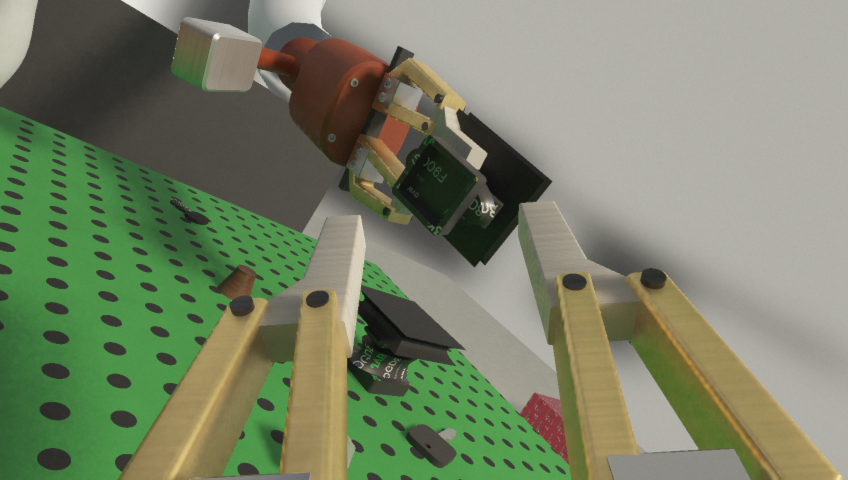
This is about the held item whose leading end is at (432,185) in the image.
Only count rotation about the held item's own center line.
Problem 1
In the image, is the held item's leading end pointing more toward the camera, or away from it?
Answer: Toward

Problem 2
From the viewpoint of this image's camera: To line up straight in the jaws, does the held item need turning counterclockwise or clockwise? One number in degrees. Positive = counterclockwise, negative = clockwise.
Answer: 10

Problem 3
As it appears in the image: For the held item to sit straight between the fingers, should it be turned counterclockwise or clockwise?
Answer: Counterclockwise

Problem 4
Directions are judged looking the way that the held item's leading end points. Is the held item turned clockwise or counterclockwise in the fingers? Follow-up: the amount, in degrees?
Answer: Counterclockwise, 10°
